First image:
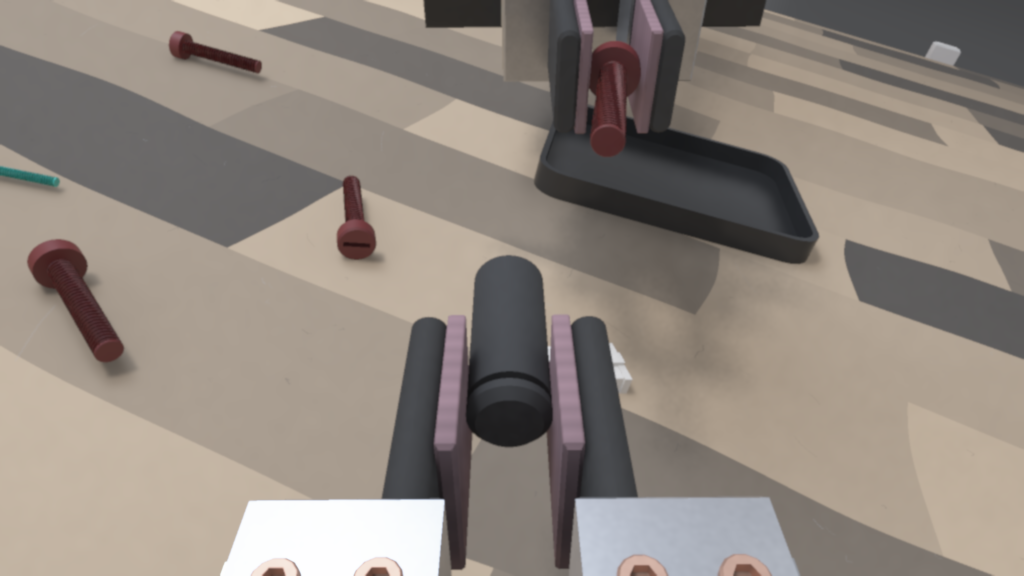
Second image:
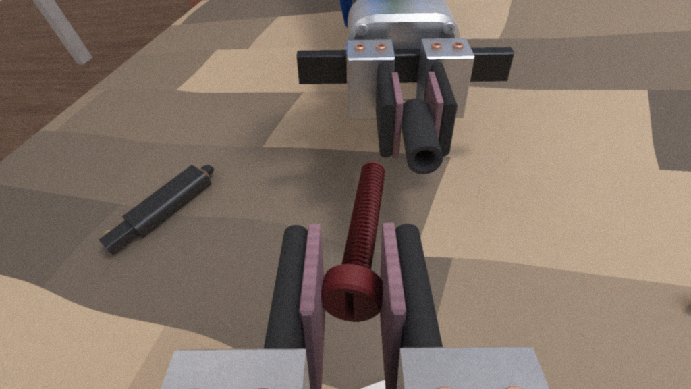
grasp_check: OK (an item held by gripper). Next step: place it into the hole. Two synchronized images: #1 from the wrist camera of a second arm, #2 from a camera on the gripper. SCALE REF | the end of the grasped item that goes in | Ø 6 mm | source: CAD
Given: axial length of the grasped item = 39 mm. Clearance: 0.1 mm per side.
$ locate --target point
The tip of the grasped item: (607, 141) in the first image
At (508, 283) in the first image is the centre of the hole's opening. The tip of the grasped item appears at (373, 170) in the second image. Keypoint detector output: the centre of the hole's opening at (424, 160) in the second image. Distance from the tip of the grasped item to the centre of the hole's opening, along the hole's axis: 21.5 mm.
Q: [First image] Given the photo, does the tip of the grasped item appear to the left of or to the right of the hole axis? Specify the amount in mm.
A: 18.5 mm right
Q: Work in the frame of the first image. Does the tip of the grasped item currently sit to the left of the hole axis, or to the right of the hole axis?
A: right
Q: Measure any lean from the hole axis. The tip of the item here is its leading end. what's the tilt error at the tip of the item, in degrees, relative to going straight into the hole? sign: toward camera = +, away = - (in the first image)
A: +1.8°
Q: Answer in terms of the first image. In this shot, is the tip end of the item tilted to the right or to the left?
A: It's tilted to the left.
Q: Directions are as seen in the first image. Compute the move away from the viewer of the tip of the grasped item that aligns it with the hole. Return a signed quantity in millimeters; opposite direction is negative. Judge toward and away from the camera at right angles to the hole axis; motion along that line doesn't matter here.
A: +10.9
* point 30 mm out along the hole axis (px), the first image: (508, 190)
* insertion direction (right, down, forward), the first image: [0.01, 0.59, -0.80]
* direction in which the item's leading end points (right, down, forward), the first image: [-0.15, 0.58, -0.80]
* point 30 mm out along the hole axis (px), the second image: (440, 234)
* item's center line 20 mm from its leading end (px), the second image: (362, 229)
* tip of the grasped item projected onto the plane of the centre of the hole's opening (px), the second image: (369, 122)
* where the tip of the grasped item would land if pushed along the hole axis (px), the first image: (626, 205)
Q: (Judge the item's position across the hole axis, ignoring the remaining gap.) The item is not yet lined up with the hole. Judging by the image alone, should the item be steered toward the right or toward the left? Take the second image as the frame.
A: Toward the right
